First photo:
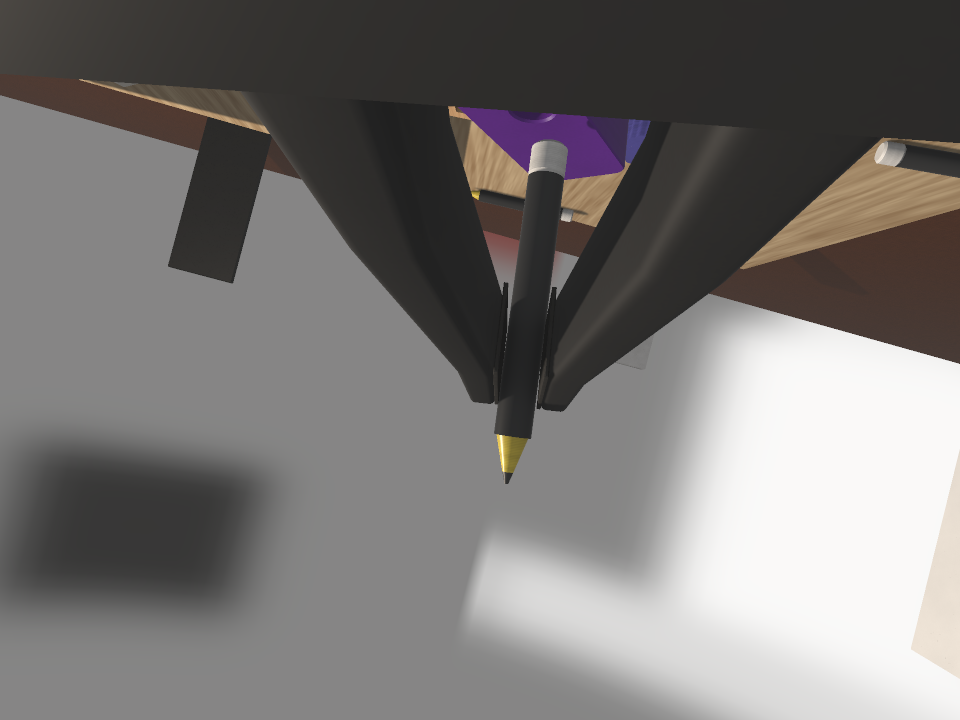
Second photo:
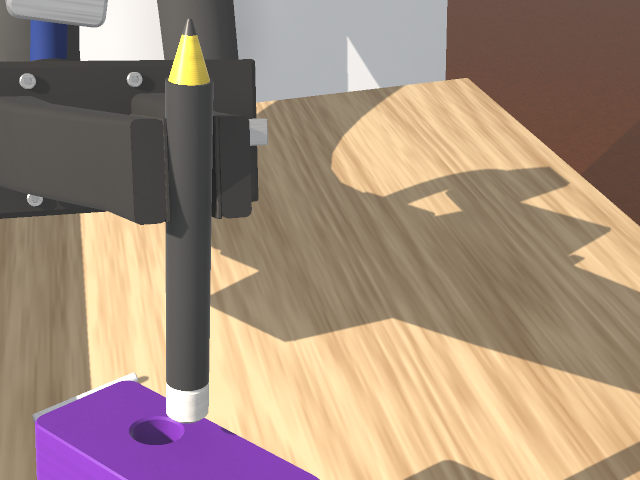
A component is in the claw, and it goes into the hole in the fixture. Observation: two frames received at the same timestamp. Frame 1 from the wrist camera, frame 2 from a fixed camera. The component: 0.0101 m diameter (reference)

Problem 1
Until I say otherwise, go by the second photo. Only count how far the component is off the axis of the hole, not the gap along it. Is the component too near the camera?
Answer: Yes
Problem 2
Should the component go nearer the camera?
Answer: No
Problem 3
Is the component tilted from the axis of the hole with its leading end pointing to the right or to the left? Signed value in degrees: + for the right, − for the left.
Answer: 1.0
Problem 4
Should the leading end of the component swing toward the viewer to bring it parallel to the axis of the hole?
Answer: Yes
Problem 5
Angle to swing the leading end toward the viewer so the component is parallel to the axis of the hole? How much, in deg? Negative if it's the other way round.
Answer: 1.6
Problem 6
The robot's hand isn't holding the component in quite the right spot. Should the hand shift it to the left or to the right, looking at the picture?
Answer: It should shift it to the left.
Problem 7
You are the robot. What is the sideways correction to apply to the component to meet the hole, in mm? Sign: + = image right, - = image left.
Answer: -7 mm
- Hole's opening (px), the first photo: [532, 110]
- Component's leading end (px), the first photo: [550, 146]
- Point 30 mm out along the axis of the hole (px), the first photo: [520, 216]
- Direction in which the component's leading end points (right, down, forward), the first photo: [0.13, -0.99, 0.08]
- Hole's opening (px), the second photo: [156, 430]
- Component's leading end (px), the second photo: [187, 414]
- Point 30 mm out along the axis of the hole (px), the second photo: [158, 318]
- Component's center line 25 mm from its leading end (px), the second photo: [188, 320]
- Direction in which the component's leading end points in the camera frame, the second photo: [-0.05, 0.92, 0.38]
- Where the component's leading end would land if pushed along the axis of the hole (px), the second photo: [186, 438]
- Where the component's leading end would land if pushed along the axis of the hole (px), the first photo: [552, 123]
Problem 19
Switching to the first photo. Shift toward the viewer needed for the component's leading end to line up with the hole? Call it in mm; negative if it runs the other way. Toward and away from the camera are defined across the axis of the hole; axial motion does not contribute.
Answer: 6
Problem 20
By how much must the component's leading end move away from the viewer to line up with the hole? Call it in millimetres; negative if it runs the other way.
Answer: -6
